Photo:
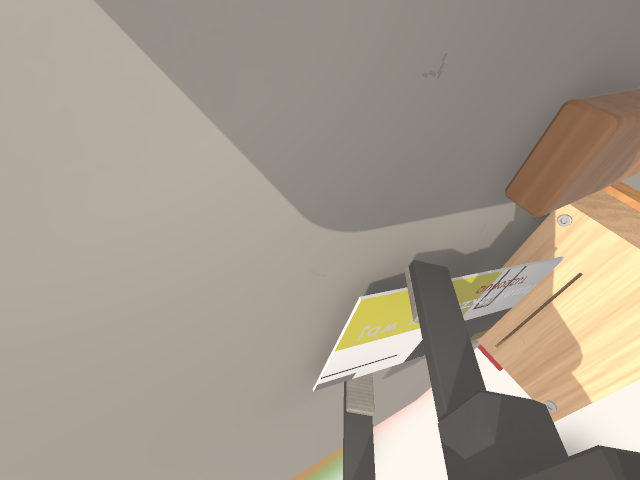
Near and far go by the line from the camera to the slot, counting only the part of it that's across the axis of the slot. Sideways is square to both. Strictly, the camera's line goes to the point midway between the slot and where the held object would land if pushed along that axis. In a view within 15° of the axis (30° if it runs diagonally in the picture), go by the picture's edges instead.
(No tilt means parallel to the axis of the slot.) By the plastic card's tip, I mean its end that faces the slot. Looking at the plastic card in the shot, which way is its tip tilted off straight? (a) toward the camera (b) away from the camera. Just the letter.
a

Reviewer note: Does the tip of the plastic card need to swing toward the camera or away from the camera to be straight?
The tip needs to swing 2° away from the camera.

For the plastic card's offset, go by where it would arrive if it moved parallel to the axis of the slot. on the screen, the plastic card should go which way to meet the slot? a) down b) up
a

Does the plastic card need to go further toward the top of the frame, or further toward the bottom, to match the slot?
Further toward the bottom

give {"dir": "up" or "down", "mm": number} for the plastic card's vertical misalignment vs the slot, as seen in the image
{"dir": "up", "mm": 7.3}

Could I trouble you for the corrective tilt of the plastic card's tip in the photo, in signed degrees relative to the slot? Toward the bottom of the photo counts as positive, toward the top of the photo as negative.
-9°
